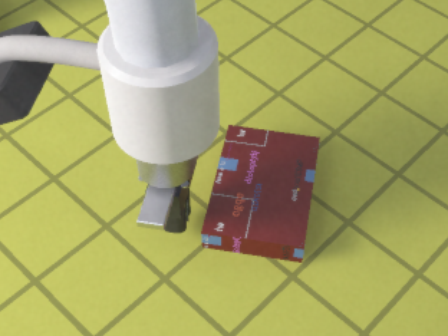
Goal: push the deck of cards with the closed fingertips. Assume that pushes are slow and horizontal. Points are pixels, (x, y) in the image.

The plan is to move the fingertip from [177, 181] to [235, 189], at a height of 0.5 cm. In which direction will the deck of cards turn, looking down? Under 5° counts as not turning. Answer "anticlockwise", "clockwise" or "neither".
neither
